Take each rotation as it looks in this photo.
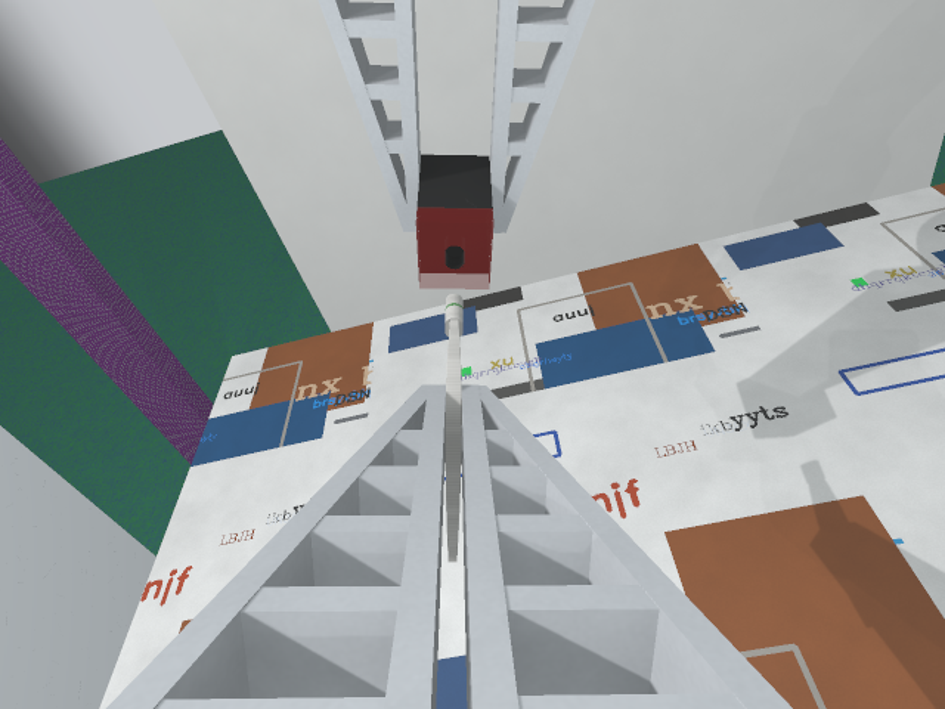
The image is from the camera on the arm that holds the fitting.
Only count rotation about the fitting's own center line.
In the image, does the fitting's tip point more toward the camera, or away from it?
away
